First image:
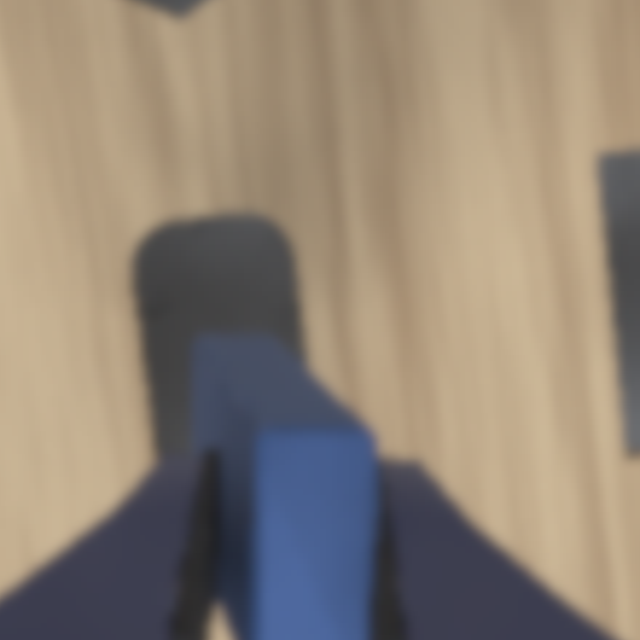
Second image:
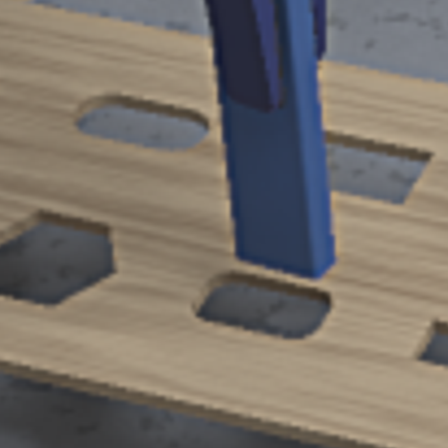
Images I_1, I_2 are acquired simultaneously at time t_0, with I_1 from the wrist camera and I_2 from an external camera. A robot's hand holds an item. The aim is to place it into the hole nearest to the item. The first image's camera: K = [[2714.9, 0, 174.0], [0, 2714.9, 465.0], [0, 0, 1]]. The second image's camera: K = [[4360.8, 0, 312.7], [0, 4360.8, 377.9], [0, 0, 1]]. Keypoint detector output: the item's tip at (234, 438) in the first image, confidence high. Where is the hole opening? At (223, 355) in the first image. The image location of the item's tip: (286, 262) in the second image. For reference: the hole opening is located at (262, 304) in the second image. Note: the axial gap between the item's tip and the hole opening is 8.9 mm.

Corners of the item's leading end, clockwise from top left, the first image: (192, 333), (280, 334), (275, 541), (188, 540)
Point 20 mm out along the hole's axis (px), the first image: (214, 404)
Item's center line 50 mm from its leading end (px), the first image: (308, 558)
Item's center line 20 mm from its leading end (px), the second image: (273, 145)
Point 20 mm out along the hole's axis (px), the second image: (250, 199)
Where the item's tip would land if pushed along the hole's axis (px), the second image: (291, 309)
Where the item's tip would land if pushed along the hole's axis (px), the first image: (237, 414)

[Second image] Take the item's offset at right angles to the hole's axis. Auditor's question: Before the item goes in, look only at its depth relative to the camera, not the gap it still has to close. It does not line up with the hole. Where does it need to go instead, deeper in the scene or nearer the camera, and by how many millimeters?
Deeper in the scene, 2 mm

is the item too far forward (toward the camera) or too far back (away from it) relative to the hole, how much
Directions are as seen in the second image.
too far forward, 2 mm

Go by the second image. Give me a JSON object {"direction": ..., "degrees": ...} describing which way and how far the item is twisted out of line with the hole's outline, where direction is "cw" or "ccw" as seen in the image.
{"direction": "cw", "degrees": 8}

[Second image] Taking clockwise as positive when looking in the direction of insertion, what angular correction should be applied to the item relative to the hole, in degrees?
-8°

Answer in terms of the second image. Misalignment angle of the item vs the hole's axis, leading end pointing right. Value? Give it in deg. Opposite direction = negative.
0

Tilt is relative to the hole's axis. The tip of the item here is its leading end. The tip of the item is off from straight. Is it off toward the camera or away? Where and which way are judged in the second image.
toward

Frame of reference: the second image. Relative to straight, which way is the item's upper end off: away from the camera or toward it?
Its upper end is off away from the camera.

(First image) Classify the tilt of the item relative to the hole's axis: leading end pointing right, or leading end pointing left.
Left
